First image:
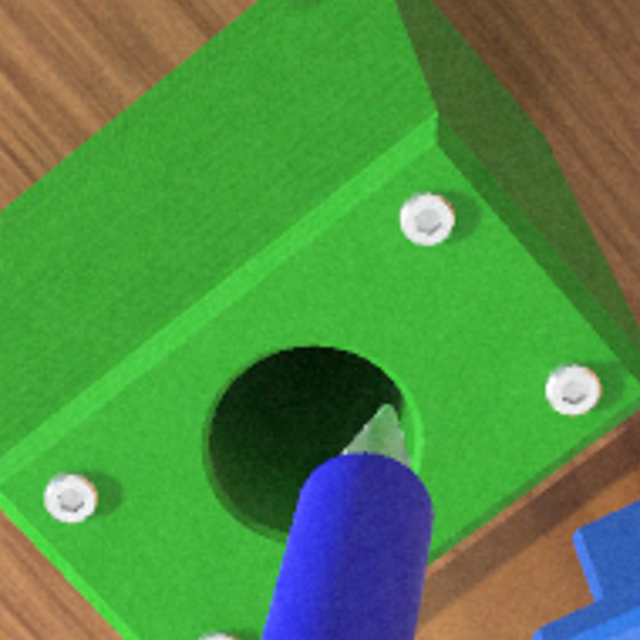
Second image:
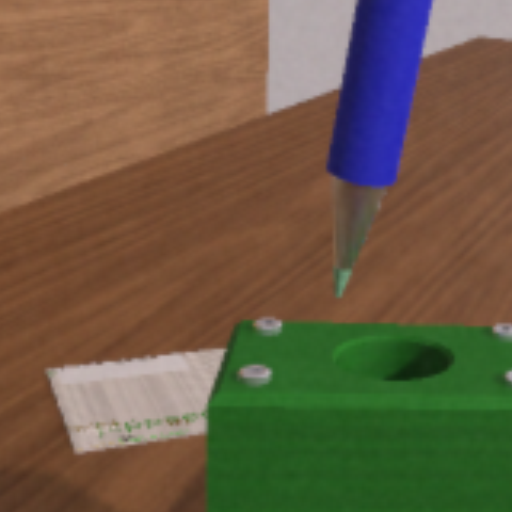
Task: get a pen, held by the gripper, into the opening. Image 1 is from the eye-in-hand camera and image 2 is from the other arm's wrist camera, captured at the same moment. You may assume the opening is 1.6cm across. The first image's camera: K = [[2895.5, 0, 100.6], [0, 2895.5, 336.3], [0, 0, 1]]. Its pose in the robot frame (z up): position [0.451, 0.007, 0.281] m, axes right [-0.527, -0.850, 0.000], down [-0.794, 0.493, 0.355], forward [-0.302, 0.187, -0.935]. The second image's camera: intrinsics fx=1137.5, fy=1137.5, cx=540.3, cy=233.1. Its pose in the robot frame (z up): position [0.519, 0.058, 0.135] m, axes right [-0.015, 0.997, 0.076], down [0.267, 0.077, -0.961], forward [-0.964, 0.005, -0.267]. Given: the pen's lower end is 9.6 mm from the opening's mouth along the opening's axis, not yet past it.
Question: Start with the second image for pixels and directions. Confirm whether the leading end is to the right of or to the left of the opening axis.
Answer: Left

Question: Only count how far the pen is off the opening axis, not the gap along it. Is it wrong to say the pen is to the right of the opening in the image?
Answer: Yes

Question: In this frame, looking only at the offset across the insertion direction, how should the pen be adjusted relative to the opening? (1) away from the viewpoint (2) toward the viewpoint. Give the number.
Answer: 1

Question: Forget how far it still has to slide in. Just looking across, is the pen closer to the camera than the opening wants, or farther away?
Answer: closer

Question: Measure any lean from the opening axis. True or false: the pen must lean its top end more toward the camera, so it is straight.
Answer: False

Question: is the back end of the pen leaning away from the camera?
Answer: no

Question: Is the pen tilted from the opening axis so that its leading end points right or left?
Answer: Left

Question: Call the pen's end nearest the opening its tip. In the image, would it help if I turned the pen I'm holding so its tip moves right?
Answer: Yes
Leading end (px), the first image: (388, 410)
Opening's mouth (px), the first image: (312, 444)
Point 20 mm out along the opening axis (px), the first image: (331, 554)
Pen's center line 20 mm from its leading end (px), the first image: (362, 527)
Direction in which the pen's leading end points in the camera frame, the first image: [0.18, -0.37, 0.91]
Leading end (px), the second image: (337, 295)
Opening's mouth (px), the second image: (393, 356)
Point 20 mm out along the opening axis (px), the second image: (399, 220)
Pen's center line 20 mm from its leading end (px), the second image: (364, 159)
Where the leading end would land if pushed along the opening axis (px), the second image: (335, 361)
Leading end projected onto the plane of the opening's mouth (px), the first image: (376, 362)

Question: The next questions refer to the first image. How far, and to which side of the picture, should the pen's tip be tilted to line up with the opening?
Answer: 10° to the left

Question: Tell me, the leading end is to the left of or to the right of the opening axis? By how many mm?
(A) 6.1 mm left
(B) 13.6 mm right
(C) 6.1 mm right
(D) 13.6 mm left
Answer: C

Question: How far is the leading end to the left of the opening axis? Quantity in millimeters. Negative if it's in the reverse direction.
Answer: -6.1
